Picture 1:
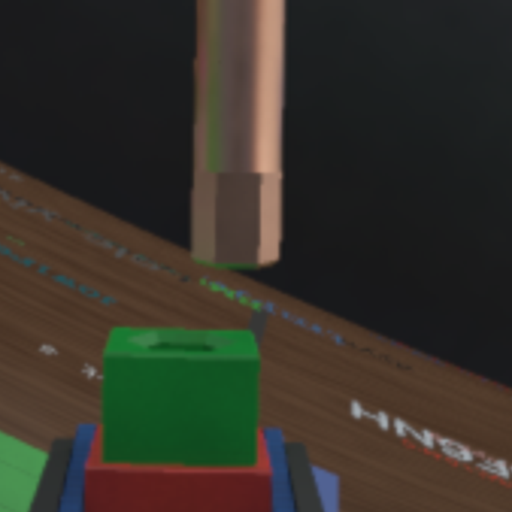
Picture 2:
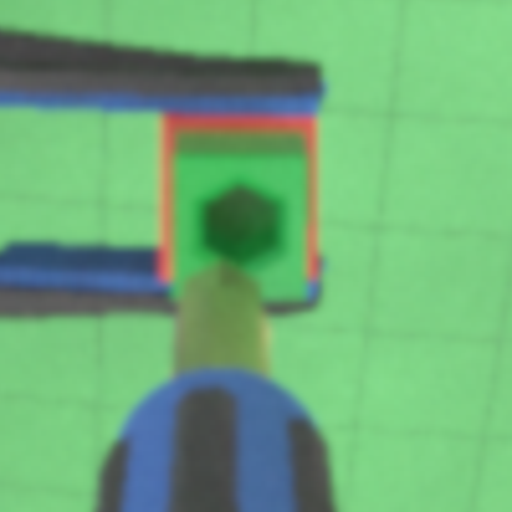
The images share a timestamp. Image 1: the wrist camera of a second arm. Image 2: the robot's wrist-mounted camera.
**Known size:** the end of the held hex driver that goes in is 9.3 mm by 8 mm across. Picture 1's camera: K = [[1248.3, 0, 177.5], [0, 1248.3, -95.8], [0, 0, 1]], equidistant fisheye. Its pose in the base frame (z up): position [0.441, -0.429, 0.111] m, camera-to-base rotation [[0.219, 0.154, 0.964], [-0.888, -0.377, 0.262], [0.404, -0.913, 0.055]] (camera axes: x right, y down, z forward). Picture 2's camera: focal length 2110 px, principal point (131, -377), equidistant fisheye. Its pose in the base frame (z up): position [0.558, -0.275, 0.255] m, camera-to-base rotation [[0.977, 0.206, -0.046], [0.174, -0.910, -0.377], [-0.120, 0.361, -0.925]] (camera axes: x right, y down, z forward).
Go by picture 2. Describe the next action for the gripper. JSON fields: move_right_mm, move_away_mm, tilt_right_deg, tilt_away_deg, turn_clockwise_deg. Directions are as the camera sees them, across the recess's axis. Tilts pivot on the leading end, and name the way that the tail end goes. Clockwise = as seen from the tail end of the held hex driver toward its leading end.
{"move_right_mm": 2.2, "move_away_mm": -5.4, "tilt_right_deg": 0, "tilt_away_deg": 0, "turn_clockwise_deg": 0}
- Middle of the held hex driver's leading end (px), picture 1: (235, 263)
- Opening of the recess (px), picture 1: (181, 340)
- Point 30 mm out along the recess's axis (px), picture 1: (188, 65)
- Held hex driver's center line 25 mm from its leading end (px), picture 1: (240, 29)
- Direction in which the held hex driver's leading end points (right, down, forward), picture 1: [-0.02, 0.99, -0.15]
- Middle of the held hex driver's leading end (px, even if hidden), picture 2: (220, 300)
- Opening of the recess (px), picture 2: (240, 228)
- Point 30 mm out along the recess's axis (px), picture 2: (243, 311)
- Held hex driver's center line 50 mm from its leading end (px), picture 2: (219, 479)
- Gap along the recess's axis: 8.9 mm
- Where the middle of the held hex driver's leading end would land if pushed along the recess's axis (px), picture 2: (220, 276)
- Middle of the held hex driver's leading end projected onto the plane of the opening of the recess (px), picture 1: (232, 345)
